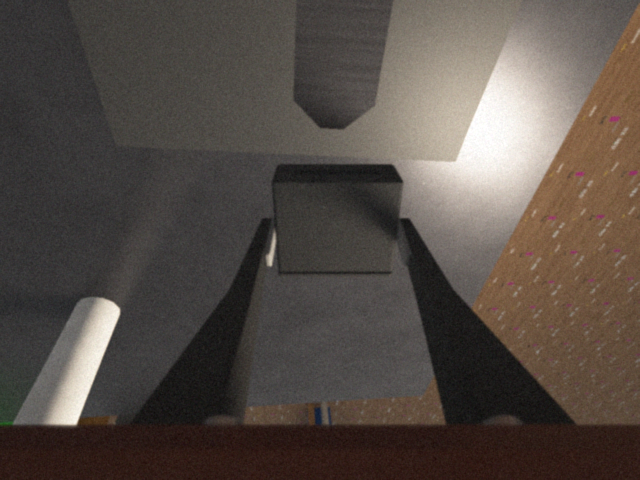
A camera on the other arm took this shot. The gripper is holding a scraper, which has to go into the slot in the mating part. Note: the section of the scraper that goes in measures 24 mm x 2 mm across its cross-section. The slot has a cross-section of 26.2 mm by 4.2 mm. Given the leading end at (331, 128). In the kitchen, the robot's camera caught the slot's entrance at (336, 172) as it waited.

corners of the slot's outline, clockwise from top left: (295, 170), (377, 170), (379, 174), (294, 174)
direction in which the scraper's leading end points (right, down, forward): [-0.08, 0.76, 0.64]
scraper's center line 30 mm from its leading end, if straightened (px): (333, 12)
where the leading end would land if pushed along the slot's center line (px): (330, 166)
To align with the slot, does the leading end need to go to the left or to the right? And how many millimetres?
right, 1.8 mm
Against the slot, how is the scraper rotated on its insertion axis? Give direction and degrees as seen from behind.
Anticlockwise 2°
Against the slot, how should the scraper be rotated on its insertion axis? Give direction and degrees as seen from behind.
Clockwise 2°
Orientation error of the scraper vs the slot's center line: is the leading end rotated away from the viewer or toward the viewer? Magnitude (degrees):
away, 10°
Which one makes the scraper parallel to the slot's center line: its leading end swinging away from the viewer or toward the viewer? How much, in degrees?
toward, 10°
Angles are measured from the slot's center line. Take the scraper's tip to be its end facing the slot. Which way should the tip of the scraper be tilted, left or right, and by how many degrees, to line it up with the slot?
Right, 5 degrees
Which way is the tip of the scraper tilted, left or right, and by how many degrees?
Left, 5 degrees
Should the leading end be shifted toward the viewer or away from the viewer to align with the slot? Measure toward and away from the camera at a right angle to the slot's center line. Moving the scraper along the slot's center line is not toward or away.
toward
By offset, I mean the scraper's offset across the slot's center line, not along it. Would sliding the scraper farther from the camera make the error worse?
Yes
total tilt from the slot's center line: 11°
